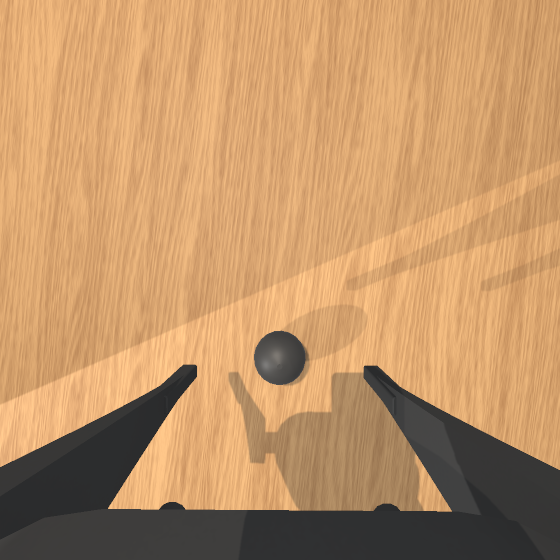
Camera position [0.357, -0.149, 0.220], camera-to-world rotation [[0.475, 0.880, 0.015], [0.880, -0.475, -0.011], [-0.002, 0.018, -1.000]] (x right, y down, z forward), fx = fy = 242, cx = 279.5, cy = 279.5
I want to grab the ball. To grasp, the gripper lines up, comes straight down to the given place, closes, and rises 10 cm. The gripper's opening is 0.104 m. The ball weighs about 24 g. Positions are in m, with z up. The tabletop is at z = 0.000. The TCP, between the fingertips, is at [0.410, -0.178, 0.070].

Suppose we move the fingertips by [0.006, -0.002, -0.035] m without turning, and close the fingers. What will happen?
It slips out of the fingers as they lift.

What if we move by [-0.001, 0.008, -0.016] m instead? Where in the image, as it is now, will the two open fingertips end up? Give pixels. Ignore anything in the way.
[214, 355] and [364, 356]

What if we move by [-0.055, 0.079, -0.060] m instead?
[269, 245] and [389, 245]
